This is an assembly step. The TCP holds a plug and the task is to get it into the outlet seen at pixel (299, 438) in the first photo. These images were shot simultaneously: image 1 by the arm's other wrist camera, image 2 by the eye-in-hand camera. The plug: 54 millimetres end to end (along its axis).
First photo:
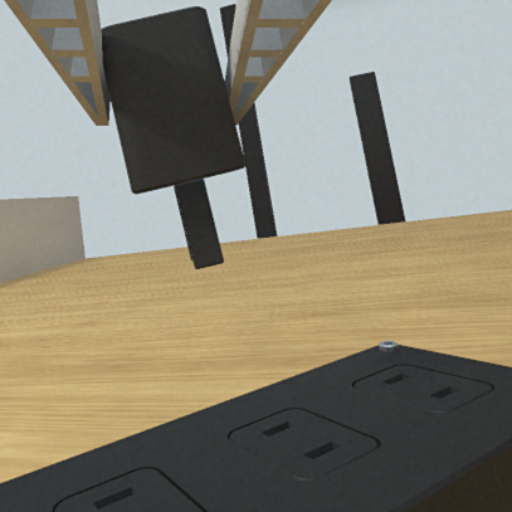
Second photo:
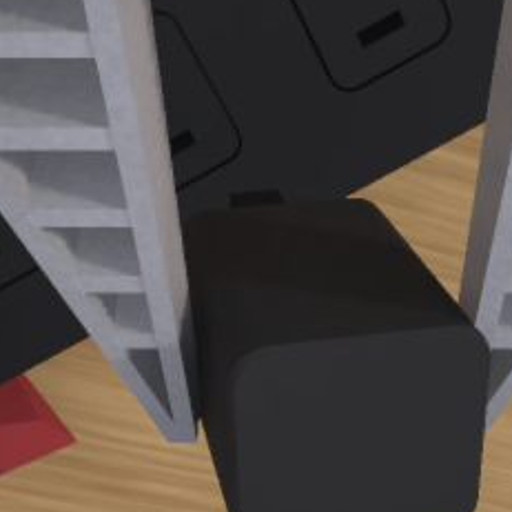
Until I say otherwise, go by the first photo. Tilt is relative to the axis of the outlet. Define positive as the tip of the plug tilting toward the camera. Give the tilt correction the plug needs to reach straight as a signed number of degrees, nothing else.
3
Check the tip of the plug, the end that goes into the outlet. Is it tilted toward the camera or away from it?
Away from it
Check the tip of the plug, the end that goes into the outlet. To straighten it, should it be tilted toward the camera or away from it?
Toward the camera
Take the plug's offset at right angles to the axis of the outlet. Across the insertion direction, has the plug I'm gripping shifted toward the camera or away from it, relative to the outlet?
It has shifted away from the camera.
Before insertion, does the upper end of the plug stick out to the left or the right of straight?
left
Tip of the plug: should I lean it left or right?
Left.
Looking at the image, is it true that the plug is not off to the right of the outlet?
Yes
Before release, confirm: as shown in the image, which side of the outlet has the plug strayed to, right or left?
Left
